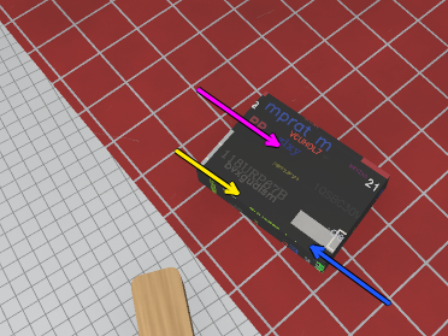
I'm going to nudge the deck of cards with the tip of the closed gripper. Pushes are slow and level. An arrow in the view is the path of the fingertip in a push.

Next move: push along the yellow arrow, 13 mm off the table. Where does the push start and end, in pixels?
From (176, 151) to (237, 193)

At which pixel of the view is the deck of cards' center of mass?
(292, 178)

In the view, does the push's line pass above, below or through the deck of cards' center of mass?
Below it

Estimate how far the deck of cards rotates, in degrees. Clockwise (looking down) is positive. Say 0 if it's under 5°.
-14
